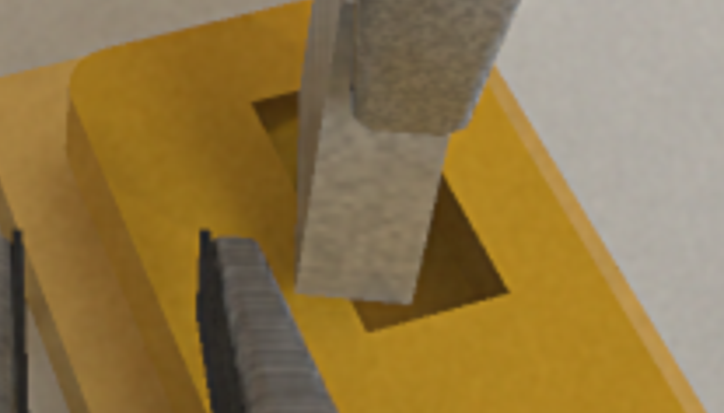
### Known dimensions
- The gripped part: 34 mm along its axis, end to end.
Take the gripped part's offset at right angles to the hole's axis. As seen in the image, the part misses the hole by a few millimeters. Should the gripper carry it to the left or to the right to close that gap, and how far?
To the right, 1.8 mm
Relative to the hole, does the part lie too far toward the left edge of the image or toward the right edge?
It lies too far toward the left edge.
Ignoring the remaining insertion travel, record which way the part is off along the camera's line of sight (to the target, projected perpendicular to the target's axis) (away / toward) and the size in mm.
Toward, 1.2 mm
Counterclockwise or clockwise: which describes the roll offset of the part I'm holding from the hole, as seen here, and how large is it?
Clockwise, 24°.
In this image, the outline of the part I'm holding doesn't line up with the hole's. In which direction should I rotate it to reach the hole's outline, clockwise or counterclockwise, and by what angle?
Counterclockwise, 24°.
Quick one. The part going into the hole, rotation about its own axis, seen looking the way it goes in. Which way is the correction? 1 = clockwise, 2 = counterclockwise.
2
